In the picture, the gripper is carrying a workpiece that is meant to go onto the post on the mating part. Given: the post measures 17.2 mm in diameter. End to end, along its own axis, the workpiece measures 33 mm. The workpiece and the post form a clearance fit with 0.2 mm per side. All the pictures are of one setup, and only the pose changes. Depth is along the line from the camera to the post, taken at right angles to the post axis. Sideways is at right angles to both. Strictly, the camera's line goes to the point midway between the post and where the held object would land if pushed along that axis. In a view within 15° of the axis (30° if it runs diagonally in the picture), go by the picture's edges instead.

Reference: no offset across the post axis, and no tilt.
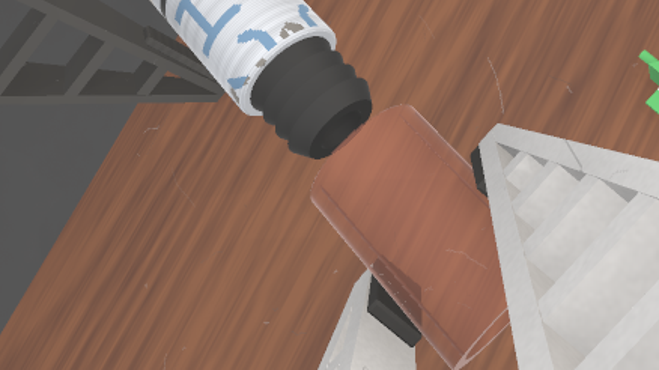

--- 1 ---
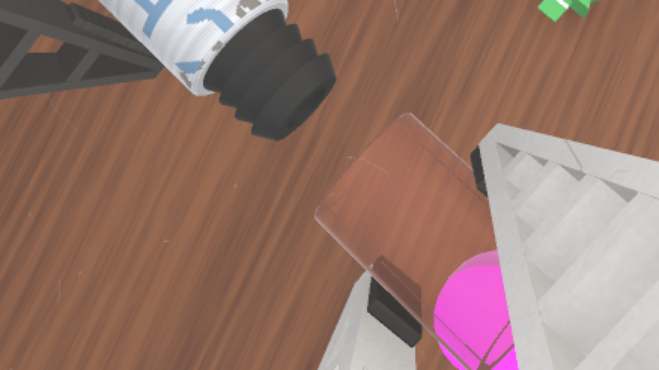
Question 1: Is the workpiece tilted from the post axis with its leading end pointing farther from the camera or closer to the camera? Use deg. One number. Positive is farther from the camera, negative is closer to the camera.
2
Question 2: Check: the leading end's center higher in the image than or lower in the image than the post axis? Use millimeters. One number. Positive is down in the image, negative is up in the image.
0
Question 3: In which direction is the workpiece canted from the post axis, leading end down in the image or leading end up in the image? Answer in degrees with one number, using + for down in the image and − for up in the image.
0
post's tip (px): (306, 108)
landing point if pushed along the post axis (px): (309, 113)
